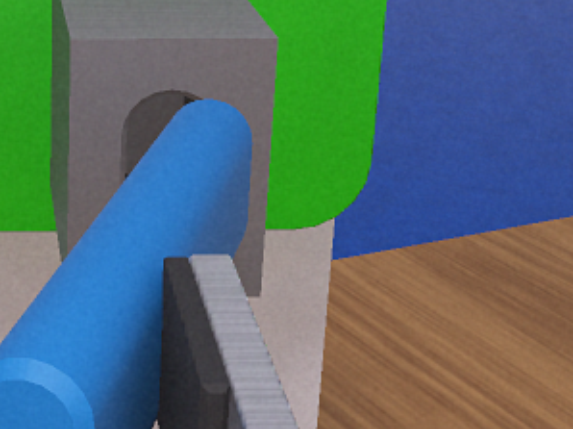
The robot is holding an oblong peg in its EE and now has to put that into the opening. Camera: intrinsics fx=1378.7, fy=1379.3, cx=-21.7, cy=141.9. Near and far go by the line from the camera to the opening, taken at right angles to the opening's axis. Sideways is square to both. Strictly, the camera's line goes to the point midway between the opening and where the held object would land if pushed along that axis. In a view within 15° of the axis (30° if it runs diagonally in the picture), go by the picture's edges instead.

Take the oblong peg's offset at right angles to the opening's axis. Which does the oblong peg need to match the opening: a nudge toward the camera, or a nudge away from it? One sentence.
It needs a nudge away from the camera.
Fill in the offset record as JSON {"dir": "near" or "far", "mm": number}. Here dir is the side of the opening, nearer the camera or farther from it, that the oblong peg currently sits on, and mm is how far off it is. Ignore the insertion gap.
{"dir": "near", "mm": 2}
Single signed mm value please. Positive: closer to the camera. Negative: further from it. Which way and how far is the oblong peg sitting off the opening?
2
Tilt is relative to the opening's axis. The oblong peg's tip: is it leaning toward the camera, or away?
away
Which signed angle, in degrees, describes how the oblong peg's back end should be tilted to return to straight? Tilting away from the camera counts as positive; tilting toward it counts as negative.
+9°
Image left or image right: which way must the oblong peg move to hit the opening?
Image left
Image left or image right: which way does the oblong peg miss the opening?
Image right
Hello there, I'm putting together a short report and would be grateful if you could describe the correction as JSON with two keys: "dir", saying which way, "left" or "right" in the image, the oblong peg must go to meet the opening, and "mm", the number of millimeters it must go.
{"dir": "left", "mm": 4}
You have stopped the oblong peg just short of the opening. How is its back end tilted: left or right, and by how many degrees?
Left, 18°
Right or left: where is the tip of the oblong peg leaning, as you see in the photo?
right
